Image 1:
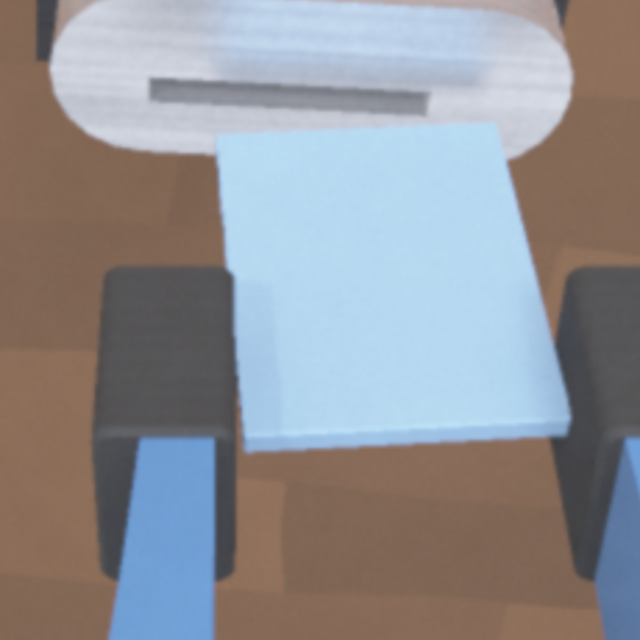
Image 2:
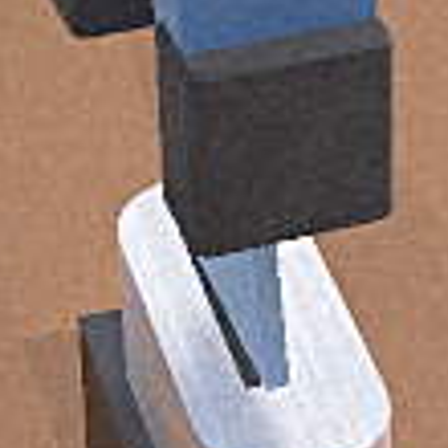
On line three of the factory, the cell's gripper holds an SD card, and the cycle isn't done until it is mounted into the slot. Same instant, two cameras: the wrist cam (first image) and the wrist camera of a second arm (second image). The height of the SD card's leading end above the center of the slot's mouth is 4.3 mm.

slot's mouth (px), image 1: x=289, y=96
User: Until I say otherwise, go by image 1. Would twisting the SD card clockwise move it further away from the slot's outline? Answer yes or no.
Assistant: No
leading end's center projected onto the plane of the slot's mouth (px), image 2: x=234, y=341
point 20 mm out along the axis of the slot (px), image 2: x=218, y=117
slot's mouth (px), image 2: x=225, y=304
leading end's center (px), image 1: x=355, y=136
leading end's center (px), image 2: x=233, y=302
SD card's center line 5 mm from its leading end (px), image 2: x=228, y=259
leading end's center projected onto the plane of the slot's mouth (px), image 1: x=352, y=105
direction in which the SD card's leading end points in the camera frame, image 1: [-0.07, -0.70, 0.71]
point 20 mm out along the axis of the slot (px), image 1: x=296, y=251
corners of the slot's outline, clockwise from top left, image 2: x=178, y=230, x=206, y=225, x=275, y=382, x=245, y=388
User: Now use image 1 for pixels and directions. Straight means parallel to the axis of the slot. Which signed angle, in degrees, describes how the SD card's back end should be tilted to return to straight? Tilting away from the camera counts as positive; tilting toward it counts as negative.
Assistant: -5°
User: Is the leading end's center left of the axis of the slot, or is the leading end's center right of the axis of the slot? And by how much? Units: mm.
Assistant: right, 5.5 mm
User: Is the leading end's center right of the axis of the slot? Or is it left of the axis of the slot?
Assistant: right
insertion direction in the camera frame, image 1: [0.00, -0.64, 0.77]
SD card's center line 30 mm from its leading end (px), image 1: x=404, y=414
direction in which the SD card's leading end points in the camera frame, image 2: [0.05, 0.82, 0.58]
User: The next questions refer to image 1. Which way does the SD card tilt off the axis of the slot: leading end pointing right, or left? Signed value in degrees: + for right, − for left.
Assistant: -3
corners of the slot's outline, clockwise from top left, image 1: x=149, y=77, x=431, y=92, x=426, y=116, x=148, y=101
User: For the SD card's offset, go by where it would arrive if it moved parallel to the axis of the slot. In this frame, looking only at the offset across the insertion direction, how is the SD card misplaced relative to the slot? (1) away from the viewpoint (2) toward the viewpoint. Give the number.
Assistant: 1
